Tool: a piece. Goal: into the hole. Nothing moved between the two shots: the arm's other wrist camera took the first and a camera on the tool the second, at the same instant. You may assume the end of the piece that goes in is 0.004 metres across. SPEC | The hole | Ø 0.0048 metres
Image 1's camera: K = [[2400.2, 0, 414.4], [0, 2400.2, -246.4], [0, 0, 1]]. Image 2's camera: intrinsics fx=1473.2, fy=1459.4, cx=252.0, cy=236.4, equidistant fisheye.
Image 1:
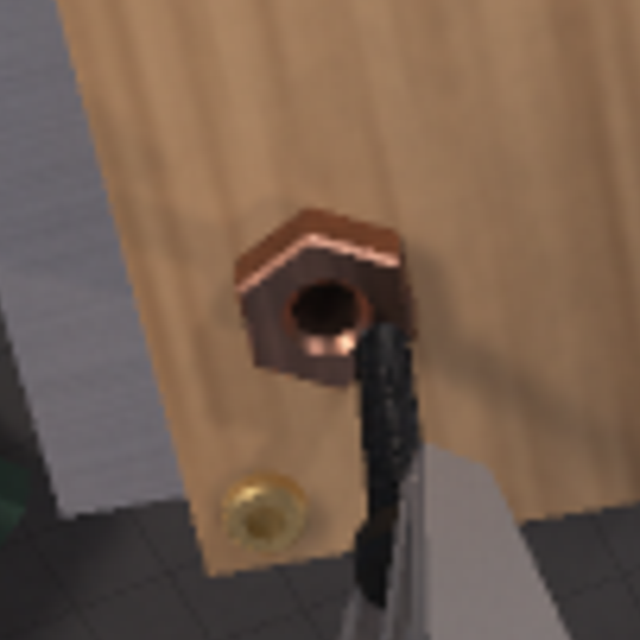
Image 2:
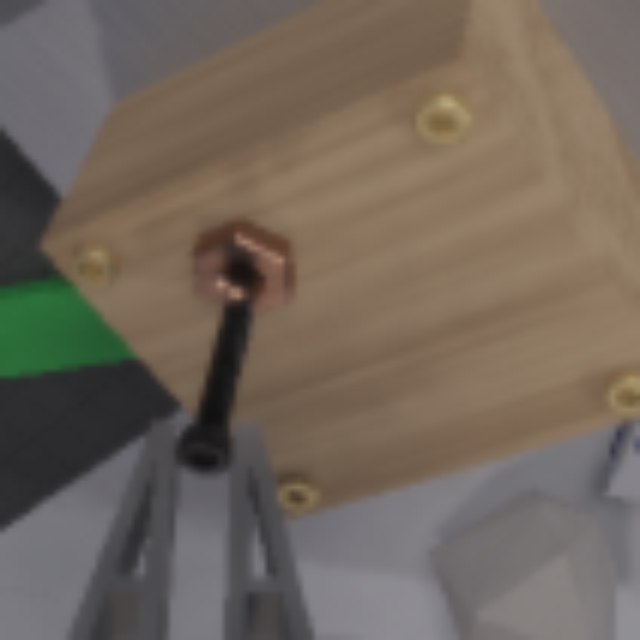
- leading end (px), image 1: [381, 345]
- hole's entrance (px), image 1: [326, 317]
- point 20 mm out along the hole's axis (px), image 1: [331, 511]
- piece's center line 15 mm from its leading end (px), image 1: [395, 478]
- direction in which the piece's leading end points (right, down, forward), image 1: [-0.07, -0.33, 0.94]
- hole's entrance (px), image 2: [240, 279]
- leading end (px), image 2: [239, 311]
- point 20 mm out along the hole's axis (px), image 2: [199, 396]
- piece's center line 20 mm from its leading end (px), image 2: [210, 430]
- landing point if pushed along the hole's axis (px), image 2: [241, 304]
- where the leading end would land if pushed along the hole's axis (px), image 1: [380, 335]

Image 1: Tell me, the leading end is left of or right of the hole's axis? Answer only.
right

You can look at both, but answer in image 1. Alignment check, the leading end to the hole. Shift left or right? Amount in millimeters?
left, 3.7 mm

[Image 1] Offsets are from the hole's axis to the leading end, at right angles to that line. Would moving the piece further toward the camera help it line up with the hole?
Yes

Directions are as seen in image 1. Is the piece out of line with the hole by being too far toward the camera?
No

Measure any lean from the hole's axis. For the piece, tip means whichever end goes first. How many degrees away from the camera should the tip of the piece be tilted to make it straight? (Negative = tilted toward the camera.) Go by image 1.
-3°

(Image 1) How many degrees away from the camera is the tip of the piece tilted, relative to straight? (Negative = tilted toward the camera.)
3°

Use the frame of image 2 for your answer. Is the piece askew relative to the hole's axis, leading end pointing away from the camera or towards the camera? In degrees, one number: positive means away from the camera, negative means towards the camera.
1

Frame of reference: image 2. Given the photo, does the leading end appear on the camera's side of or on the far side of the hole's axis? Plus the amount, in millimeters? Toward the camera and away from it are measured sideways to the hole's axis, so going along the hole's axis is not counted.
far side, 3.9 mm

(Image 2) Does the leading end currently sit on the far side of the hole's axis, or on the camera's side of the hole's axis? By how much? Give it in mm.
far side, 3.9 mm
